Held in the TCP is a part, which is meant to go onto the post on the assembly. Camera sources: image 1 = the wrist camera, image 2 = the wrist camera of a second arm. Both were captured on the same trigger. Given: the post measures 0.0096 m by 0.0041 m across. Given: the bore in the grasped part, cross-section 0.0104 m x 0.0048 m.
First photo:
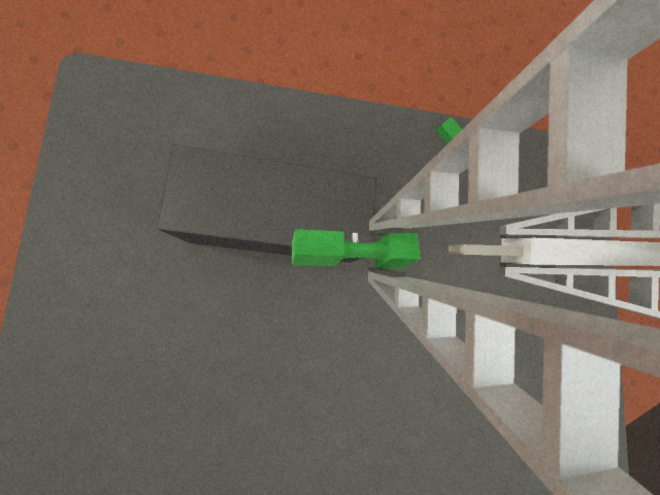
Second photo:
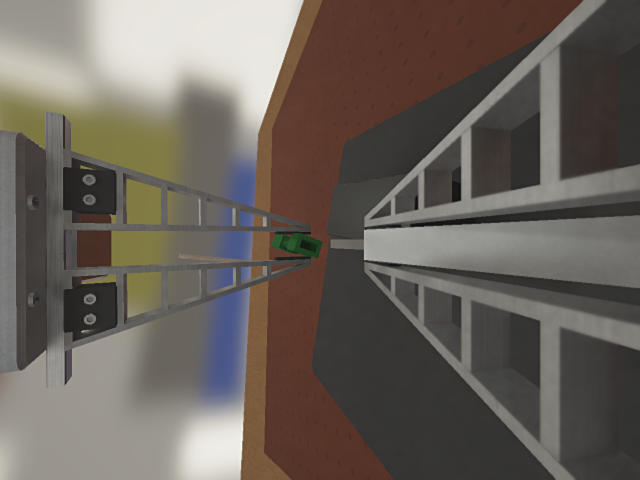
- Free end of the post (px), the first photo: [454, 249]
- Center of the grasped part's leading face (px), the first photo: [409, 252]
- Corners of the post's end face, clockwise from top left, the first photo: [448, 247], [460, 247], [460, 252], [448, 251]
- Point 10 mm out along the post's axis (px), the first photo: [433, 248]
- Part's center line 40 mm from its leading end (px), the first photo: [307, 248]
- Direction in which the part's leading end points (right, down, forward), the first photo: [0.98, 0.03, 0.20]
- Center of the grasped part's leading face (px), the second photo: [308, 245]
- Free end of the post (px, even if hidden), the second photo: [337, 243]
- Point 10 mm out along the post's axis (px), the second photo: [327, 243]
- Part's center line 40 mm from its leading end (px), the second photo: [284, 244]
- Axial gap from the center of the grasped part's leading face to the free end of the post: 23.3 mm
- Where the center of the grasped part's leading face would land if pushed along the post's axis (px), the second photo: [329, 246]
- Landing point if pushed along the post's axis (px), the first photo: [461, 253]

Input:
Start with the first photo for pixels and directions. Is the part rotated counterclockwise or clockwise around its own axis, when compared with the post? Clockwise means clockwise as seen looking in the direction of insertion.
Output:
Counterclockwise

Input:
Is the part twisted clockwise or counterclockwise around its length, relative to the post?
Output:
Counterclockwise

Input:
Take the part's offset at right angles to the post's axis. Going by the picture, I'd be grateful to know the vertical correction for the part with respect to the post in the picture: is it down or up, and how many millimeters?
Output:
Up, 1.5 mm

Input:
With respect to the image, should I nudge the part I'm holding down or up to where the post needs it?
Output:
up

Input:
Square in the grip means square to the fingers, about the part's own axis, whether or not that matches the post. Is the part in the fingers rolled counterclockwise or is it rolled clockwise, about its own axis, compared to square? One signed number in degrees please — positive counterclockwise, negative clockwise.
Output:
19

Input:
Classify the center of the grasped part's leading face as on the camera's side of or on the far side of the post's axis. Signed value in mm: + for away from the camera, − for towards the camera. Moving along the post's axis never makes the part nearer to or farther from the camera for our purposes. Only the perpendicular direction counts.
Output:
-4.6

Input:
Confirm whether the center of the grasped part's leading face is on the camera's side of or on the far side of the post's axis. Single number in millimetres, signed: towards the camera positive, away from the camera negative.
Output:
4.6

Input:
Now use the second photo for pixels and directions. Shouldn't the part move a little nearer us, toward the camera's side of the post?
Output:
No

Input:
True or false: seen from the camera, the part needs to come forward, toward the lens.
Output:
False
